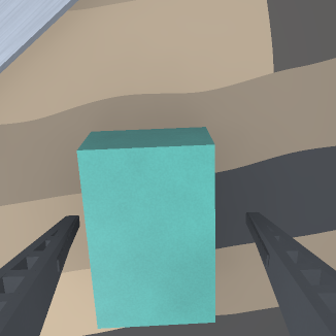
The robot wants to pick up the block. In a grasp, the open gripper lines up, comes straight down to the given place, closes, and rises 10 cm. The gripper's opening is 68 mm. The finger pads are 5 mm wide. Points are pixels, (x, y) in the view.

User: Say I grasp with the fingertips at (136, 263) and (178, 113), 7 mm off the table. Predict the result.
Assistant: A finger hits the block on the way in.
